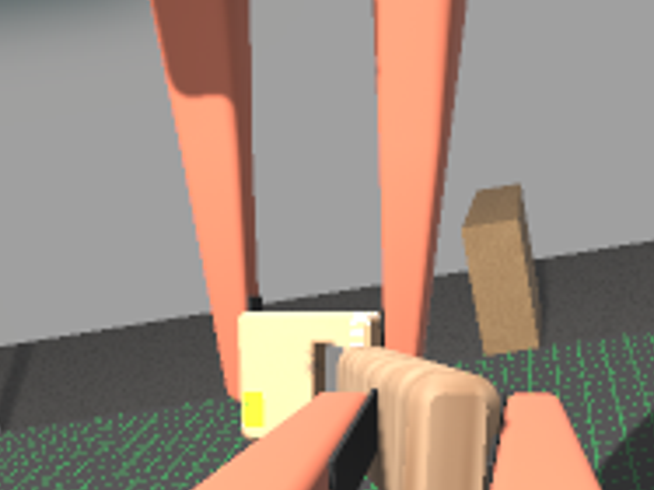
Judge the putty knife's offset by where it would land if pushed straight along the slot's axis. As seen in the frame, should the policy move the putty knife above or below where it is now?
Below
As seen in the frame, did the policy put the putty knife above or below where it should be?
Above
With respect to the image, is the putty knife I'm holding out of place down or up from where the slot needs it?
up
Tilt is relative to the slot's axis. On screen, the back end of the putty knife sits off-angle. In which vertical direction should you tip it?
Up
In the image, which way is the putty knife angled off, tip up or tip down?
Tip up
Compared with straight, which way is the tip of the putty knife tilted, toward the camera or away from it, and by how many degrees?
Away from the camera, 26°
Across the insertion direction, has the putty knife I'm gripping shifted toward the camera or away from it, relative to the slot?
It has shifted toward the camera.
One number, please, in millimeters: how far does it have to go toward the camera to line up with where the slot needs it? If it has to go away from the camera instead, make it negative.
-2.0 mm
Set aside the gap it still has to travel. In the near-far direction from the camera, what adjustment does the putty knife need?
Move it farther from the camera.
